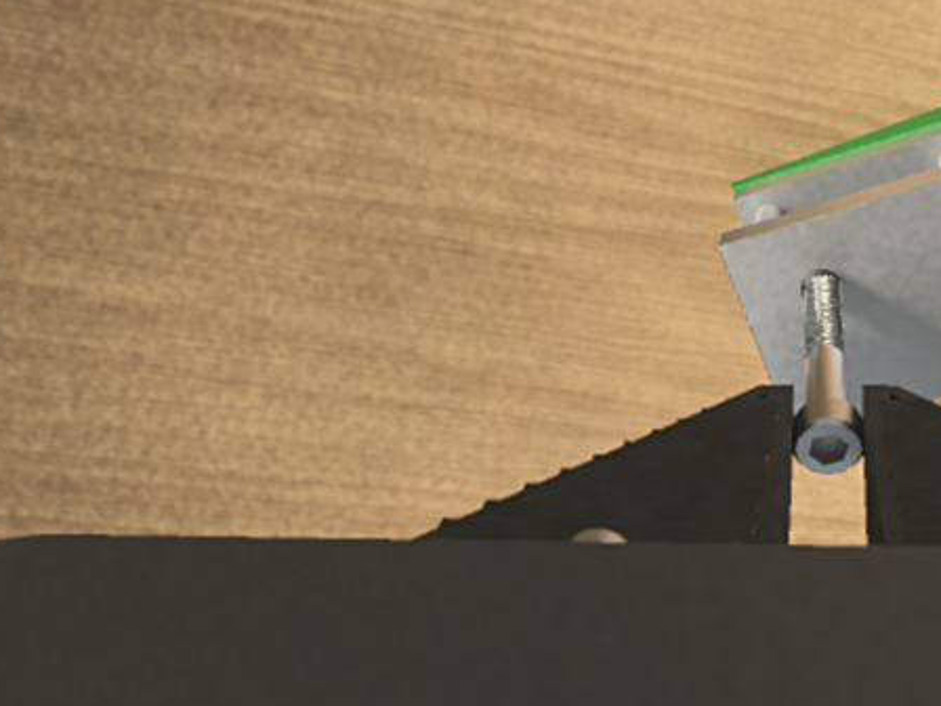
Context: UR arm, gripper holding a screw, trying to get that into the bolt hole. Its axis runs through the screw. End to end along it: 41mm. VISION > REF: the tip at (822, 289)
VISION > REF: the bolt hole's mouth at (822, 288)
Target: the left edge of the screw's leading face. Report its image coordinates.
(805, 289)
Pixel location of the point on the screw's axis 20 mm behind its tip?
(825, 356)
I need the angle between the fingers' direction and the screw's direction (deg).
5
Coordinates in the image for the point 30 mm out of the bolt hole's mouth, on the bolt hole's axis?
(820, 377)
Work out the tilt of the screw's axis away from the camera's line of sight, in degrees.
29
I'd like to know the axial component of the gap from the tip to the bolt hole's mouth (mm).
2
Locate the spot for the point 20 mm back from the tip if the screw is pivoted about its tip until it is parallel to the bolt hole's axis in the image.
(821, 346)
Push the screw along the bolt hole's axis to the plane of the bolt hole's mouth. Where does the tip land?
(822, 285)
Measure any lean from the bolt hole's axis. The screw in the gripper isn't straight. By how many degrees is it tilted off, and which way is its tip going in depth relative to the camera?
5°, tip toward the camera
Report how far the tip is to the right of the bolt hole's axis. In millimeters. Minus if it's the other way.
0
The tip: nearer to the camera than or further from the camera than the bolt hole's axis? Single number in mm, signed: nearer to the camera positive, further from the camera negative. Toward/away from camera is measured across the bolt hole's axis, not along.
1
